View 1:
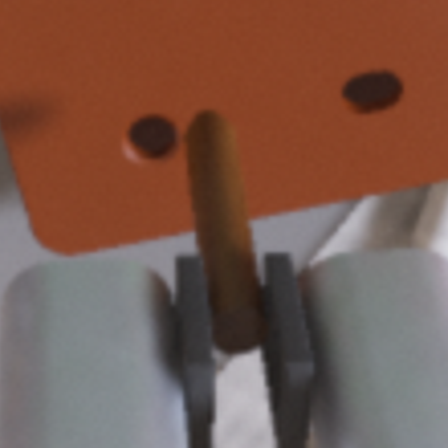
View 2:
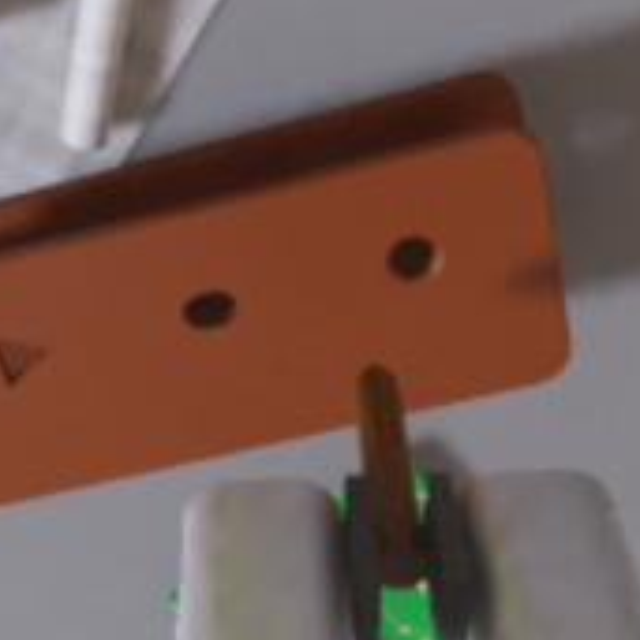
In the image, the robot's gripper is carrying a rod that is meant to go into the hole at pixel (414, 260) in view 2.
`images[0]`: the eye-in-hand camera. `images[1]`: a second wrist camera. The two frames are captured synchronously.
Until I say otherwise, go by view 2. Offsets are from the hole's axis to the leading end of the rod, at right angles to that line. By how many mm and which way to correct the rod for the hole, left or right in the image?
6.5 mm right
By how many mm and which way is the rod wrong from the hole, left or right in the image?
6.5 mm left
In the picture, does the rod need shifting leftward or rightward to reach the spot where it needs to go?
It needs shifting rightward.
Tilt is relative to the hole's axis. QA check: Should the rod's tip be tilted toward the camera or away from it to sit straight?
The tip should be tilted 3° toward the camera.
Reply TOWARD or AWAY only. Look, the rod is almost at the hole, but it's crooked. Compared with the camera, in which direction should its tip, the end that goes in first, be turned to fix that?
TOWARD
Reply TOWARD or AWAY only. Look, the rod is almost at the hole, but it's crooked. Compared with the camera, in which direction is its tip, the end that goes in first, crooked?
AWAY
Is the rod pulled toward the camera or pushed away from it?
pushed
